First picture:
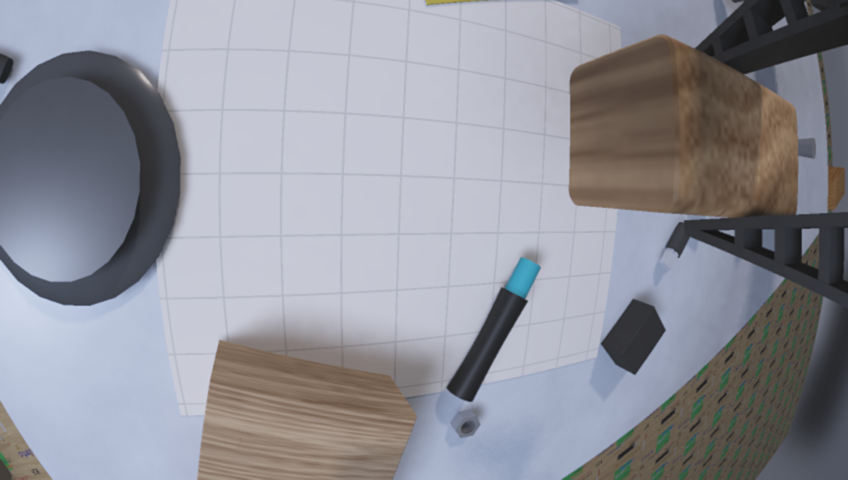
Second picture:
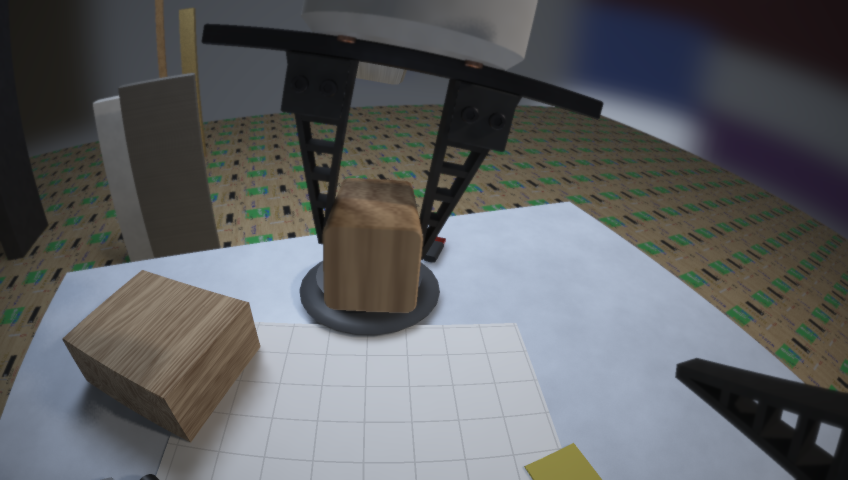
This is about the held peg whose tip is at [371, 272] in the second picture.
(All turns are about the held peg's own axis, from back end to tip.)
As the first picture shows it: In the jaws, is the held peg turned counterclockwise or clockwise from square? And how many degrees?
Clockwise, 6.8°
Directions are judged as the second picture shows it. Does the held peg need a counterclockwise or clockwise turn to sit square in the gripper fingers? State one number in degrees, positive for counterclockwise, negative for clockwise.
-6.8
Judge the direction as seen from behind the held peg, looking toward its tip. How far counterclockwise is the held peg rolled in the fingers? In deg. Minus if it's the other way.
-6.8
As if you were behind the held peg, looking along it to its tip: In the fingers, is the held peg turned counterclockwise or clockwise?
Clockwise
